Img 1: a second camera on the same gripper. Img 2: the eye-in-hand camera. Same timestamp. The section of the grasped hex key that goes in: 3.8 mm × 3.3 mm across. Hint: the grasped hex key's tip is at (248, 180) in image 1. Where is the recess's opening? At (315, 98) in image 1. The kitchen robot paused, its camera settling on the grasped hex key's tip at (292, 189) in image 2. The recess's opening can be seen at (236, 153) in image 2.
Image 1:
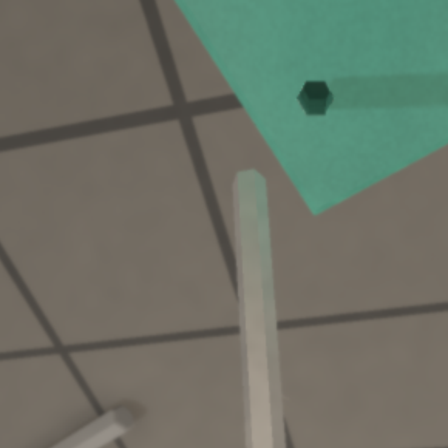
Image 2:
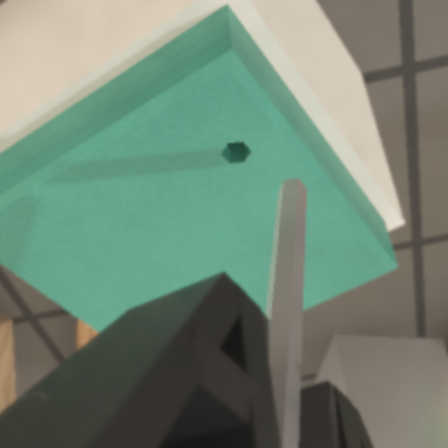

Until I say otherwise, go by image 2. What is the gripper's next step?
Swing the grasped hex key's tail end 6.7° right and 16.9° away from the camera, pivoting on its tip. Roll it 6.4° clockwise, as seen from its tail end. Shift the grasped hex key 7.1 mm left and 2.9 mm away from the camera. Then guide it straight in.
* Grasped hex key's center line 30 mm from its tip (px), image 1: (263, 419)
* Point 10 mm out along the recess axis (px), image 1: (310, 139)
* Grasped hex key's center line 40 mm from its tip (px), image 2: (278, 390)
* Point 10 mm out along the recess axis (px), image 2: (241, 200)
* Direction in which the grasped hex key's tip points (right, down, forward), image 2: [0.07, -0.56, 0.82]
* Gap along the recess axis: 12.4 mm
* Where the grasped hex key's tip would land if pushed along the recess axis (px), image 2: (283, 130)
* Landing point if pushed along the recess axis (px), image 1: (260, 128)

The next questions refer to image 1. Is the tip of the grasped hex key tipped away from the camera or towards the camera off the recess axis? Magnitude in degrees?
Towards, 14.3°

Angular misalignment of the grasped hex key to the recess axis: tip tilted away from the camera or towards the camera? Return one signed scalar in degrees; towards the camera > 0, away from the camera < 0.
+14.3
